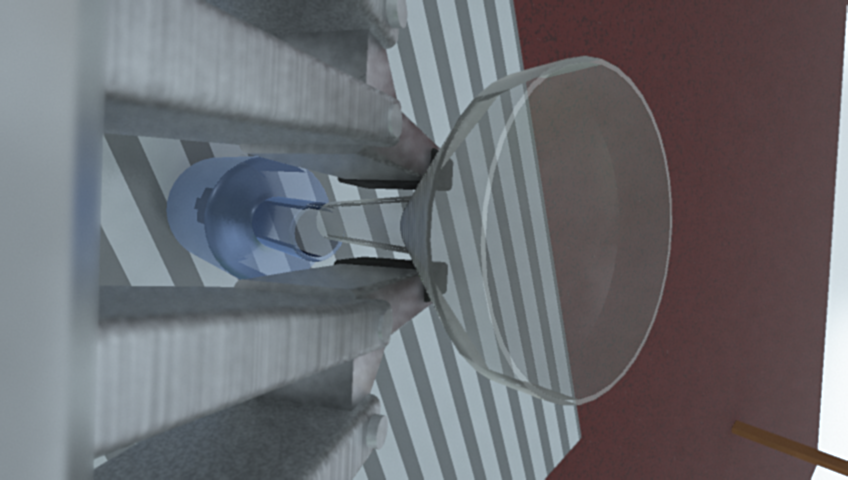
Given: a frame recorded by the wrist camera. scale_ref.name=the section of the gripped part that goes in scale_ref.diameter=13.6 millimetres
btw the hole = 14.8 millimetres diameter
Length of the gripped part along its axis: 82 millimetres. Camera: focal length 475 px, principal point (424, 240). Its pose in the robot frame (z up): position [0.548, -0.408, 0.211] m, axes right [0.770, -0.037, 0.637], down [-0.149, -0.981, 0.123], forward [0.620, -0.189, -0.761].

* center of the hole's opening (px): (318, 232)
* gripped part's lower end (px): (333, 221)
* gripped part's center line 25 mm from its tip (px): (384, 223)
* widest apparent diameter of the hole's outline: 51 px
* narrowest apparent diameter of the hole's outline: 46 px
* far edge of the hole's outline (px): (340, 236)
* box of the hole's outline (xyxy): [294, 207, 340, 257]
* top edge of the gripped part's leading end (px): (337, 202)
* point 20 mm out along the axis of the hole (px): (354, 240)
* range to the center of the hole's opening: 14.1 cm
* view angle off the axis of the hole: 28.0°
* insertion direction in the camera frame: [-0.64, -0.12, 0.76]
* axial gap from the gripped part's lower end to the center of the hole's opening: 4.7 mm
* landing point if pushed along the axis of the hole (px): (325, 219)

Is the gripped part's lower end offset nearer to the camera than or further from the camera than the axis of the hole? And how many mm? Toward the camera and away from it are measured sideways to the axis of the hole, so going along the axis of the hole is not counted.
further, 1.4 mm

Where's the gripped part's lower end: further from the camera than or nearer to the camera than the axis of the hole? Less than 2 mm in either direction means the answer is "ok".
ok

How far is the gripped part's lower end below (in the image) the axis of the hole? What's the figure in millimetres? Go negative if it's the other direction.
-4.1

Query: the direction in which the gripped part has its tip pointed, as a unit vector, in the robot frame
[-0.01, -0.07, -1.00]

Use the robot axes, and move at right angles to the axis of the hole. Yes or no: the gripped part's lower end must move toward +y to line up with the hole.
no

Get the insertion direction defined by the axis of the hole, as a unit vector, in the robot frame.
[0.00, 0.00, -1.00]

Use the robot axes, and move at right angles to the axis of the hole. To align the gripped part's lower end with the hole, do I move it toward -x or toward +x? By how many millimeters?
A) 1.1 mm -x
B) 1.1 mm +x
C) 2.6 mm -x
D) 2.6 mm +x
C

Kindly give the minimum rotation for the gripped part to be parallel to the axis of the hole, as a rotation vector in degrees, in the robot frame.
[4, -1, 0]

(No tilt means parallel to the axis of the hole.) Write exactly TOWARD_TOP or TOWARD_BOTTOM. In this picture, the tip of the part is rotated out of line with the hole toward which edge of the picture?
TOWARD_BOTTOM

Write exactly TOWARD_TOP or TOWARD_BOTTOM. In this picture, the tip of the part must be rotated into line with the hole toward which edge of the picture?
TOWARD_TOP
